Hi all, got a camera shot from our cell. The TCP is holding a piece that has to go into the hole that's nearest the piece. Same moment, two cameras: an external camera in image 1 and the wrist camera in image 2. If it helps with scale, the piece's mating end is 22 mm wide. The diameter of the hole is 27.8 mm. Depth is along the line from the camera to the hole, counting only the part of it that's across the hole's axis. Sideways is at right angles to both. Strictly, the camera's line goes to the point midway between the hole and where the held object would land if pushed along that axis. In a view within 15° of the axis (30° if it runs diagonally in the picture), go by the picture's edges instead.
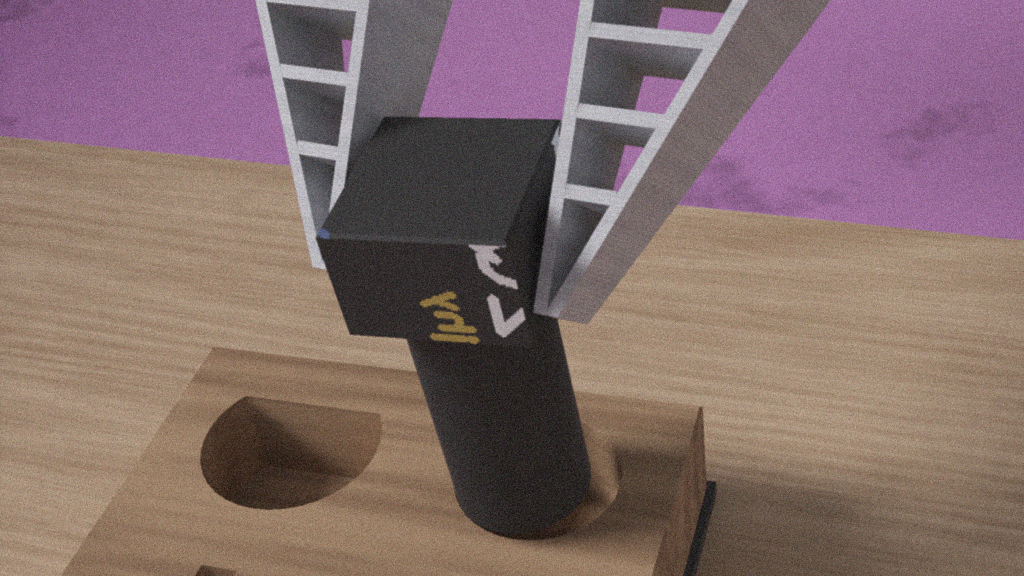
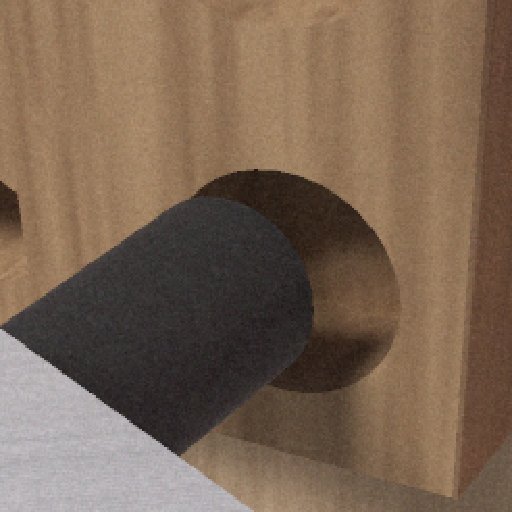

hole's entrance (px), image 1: [537, 475]
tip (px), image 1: [523, 479]
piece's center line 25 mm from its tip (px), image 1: [493, 370]
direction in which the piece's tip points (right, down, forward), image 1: [0.18, 0.74, 0.65]
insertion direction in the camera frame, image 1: [0.12, 0.77, 0.62]
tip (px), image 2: [225, 290]
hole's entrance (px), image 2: [279, 285]
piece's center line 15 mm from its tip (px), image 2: [143, 352]
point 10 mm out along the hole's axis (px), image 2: [231, 332]
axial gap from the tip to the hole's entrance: 0.37 cm
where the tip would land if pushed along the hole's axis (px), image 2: [242, 273]
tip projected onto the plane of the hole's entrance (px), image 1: [526, 495]

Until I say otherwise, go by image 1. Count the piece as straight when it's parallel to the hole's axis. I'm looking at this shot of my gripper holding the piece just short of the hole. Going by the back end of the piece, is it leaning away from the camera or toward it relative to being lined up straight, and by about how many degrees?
Toward the camera, 2°

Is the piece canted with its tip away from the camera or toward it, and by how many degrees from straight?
Tip away from the camera, 2°

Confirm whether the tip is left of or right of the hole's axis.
left

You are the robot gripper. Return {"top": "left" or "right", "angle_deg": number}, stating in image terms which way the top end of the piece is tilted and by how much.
{"top": "left", "angle_deg": 4}

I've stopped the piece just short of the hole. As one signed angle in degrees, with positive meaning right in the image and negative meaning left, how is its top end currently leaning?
-4°

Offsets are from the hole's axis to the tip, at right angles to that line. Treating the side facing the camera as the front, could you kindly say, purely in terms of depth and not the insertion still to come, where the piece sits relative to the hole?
In front of it
